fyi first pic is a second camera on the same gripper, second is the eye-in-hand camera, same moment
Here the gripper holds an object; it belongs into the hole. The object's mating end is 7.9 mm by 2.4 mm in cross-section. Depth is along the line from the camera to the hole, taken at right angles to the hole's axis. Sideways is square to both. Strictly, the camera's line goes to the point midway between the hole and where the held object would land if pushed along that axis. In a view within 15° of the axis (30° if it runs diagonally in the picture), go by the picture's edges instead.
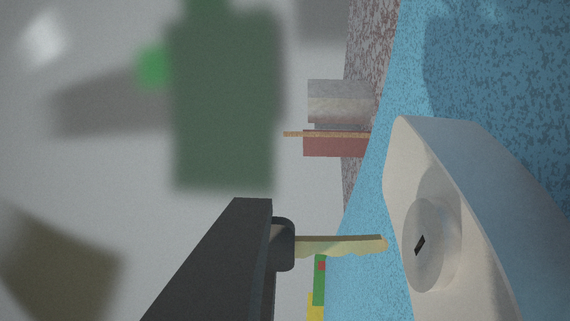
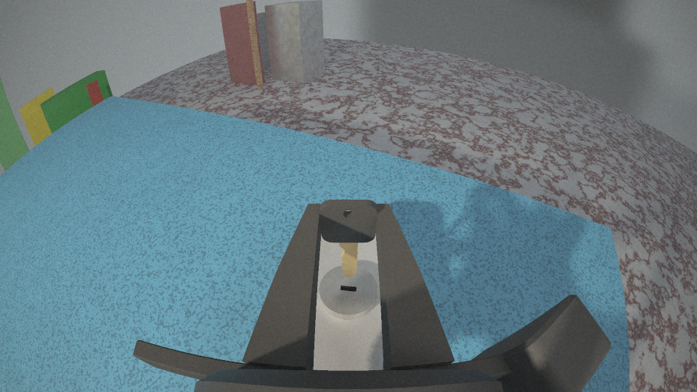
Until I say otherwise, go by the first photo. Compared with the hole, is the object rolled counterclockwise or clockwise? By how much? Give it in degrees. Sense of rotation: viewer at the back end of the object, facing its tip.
Counterclockwise, 7 degrees
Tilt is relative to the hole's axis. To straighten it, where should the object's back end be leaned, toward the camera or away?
It should be leaned away from the camera.
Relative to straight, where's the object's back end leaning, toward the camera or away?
It's leaning toward the camera.
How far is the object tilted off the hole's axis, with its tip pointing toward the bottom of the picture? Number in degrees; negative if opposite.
-1
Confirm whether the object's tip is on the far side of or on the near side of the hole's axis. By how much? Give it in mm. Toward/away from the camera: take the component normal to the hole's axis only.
Far side, 0.8 mm
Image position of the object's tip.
[387, 244]
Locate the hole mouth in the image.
[419, 245]
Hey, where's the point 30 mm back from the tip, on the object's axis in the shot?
[292, 247]
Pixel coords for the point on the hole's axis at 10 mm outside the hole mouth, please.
[392, 247]
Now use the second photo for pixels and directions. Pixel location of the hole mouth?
[348, 288]
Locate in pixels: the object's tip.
[348, 275]
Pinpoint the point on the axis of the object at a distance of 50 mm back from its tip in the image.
[348, 204]
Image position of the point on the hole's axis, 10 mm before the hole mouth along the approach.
[348, 278]
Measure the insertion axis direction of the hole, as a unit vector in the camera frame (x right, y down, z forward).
[0.01, 0.75, 0.66]
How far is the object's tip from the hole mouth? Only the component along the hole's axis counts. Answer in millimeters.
11.5 mm
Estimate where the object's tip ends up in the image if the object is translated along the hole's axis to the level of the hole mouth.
[348, 286]
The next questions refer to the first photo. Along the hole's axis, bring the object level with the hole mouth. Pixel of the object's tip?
[418, 242]
